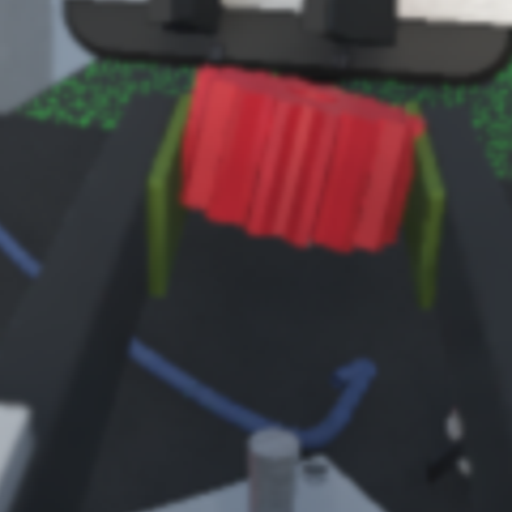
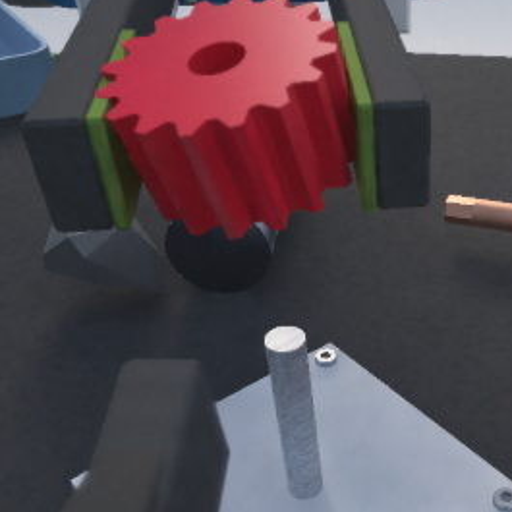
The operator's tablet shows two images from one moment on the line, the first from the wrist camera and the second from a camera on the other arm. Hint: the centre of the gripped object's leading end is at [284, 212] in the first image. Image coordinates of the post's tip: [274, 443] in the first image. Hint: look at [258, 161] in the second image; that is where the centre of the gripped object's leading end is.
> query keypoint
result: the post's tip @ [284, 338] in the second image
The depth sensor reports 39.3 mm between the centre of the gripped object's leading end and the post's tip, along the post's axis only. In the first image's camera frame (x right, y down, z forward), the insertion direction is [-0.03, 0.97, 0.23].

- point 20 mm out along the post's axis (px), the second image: [272, 250]
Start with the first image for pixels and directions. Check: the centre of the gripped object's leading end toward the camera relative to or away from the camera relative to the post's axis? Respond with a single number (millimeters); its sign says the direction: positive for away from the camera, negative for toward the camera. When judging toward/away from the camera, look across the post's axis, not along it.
4.6
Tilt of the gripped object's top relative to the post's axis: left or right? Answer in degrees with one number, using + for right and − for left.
11
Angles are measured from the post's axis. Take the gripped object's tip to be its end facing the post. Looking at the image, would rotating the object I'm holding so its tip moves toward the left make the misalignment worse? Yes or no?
Yes
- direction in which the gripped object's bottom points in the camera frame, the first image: [-0.22, 0.97, 0.04]
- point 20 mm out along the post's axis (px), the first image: [278, 339]
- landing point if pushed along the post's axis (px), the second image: [285, 353]
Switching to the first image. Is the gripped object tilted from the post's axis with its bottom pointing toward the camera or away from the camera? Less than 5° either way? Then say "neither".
toward
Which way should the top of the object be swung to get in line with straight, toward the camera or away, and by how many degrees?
Toward the camera, 11°
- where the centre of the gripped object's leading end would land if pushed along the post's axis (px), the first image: [274, 427]
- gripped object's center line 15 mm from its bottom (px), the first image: [307, 116]
